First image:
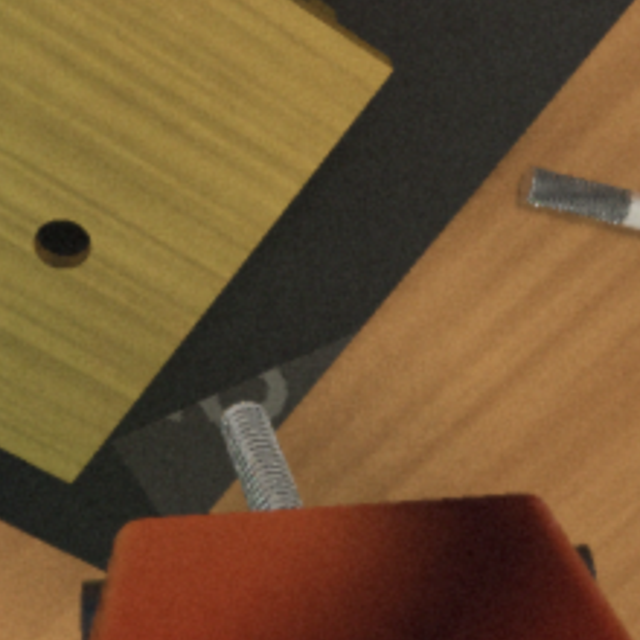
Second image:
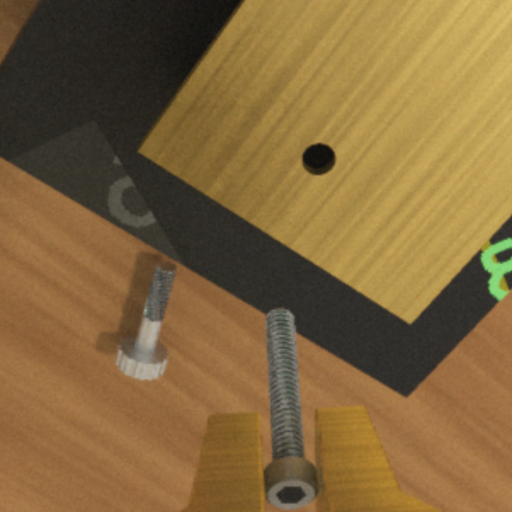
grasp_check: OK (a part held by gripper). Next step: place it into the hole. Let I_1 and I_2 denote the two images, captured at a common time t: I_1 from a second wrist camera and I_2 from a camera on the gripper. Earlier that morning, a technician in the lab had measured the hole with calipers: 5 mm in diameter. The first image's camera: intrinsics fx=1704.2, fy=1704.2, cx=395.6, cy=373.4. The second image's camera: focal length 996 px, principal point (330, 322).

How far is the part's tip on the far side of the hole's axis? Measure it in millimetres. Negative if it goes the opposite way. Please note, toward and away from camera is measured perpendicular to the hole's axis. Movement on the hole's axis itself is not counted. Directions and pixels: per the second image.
14.0
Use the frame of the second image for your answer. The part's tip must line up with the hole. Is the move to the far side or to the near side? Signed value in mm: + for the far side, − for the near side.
-14.0
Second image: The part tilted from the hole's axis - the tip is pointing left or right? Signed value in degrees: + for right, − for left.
2
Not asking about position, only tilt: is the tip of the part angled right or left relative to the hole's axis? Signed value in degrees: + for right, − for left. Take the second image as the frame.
2
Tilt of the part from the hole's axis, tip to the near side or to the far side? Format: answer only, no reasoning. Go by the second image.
near side
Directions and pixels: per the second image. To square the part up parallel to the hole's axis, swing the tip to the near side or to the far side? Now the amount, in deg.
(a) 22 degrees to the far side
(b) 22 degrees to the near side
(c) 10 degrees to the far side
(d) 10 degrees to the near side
c
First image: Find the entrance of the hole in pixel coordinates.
(62, 244)
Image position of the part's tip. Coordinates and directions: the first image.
(243, 420)
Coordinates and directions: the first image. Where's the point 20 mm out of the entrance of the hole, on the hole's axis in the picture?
(44, 366)
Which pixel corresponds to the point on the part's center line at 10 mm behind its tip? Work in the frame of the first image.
(270, 492)
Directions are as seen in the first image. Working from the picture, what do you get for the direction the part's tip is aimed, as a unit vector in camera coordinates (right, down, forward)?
[-0.28, -0.53, 0.80]
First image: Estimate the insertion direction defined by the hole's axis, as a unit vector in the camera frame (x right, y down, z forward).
[-0.10, -0.54, 0.84]
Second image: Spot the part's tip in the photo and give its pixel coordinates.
(279, 318)
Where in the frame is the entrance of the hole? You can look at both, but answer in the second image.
(318, 159)
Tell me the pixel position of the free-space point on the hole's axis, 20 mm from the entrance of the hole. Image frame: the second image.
(332, 221)
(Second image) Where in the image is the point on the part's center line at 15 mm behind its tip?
(284, 400)
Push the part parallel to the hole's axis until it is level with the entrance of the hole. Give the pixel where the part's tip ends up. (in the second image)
(273, 252)
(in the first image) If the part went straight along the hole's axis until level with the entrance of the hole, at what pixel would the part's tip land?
(239, 304)
